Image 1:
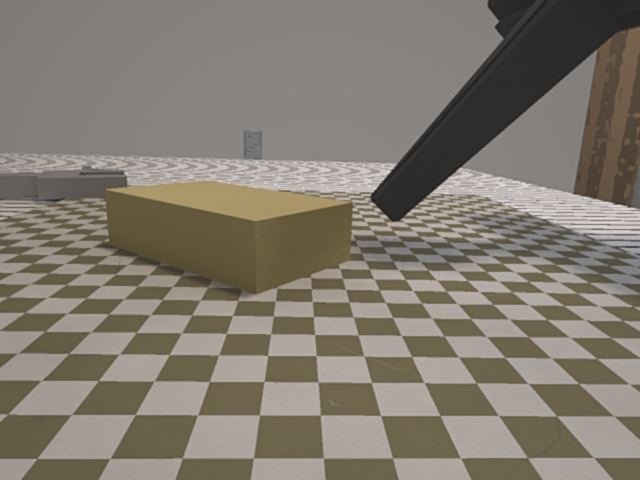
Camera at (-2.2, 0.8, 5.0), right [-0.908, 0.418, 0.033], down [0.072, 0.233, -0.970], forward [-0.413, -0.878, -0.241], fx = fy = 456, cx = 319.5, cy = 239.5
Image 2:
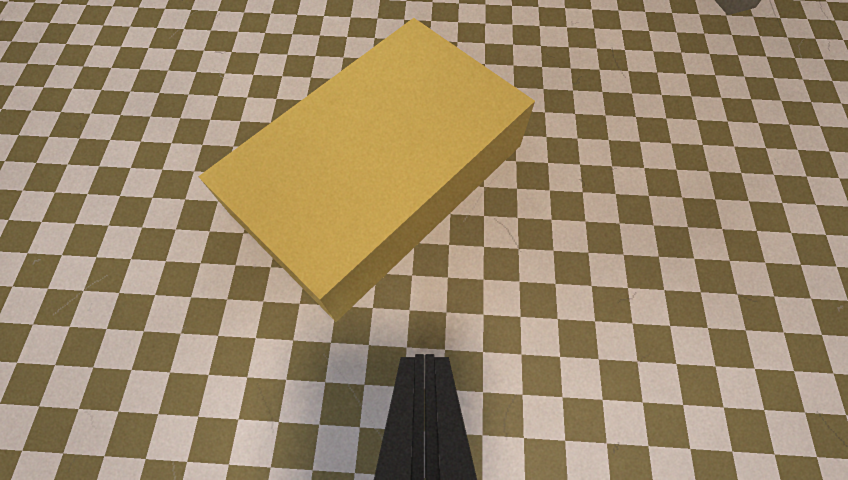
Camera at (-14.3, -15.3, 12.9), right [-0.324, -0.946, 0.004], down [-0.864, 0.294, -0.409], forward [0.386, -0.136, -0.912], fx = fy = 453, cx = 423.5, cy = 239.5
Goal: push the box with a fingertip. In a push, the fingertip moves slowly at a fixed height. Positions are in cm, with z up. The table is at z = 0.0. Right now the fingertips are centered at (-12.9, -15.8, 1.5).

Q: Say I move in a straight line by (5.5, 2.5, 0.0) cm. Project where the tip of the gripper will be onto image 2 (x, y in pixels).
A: (277, 217)

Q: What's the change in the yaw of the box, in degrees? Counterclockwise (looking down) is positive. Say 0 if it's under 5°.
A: -31
